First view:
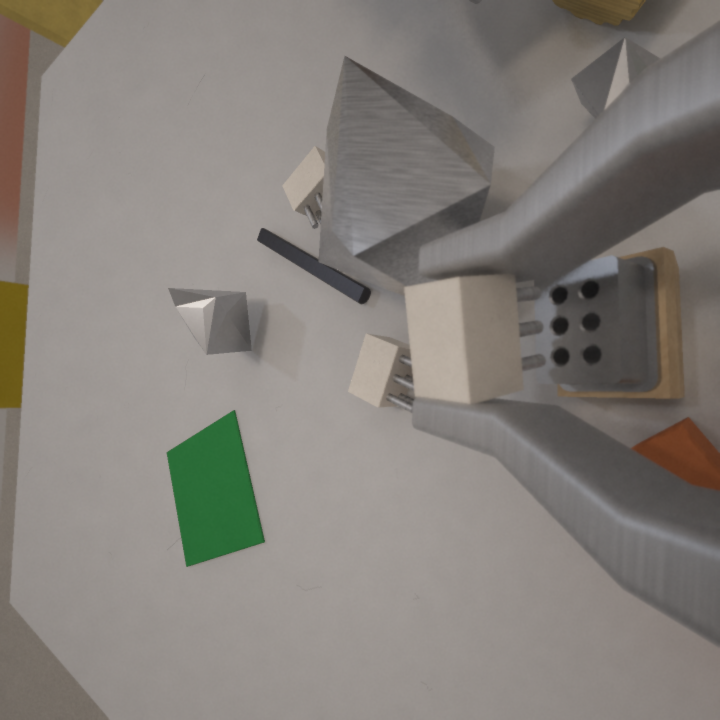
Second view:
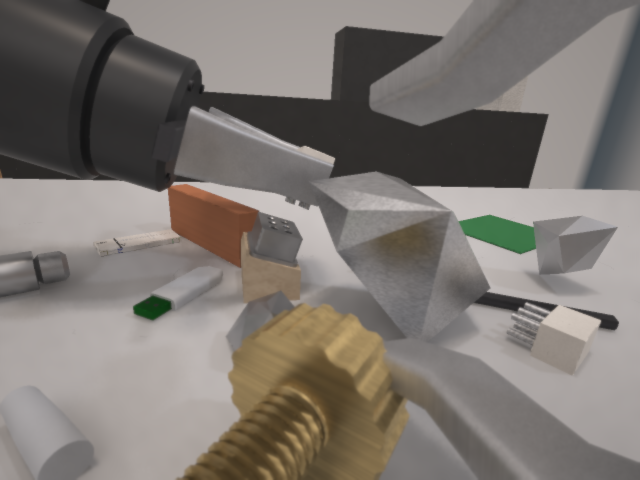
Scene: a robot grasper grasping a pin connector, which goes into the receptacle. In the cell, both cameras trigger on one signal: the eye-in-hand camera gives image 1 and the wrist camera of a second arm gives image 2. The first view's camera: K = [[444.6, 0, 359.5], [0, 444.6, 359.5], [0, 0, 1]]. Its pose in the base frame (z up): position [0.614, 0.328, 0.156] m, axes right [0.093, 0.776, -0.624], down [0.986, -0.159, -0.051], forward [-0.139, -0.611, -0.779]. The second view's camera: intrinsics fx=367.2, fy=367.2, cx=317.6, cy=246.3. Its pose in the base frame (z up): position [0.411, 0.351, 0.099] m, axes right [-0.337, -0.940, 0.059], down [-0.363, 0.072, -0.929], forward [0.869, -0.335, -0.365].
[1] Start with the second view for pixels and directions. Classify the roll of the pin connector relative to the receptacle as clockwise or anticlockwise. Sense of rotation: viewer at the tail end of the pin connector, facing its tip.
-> clockwise
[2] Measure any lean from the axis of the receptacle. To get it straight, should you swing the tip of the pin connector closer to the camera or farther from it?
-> farther
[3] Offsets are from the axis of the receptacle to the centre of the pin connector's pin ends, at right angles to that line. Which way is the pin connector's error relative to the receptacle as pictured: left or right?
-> Right
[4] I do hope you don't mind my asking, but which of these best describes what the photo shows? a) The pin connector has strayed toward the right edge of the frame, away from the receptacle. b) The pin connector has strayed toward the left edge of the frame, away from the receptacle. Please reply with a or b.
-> a
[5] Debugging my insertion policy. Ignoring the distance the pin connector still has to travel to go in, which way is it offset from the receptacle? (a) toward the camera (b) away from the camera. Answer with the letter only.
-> b
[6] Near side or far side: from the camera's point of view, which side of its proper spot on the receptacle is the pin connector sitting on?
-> Far side
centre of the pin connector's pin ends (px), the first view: [523, 327]
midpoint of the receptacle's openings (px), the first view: [573, 323]
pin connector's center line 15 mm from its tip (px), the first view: [480, 334]
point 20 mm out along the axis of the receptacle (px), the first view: [523, 316]
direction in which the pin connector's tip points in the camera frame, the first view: [0.84, -0.14, 0.53]
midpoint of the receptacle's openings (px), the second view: [279, 224]
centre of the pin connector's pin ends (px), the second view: [296, 205]
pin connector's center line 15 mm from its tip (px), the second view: [305, 178]
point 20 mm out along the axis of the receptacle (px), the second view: [291, 190]
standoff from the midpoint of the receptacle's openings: 12.7 mm
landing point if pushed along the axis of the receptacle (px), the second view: [288, 226]
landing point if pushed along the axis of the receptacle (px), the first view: [554, 331]
